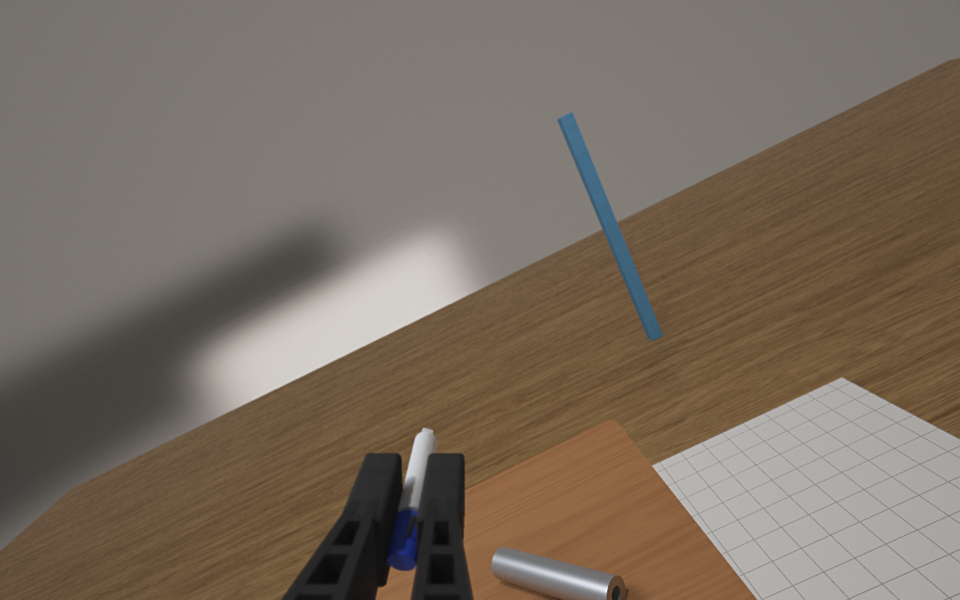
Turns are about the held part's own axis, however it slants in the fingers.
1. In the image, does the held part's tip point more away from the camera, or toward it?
Away
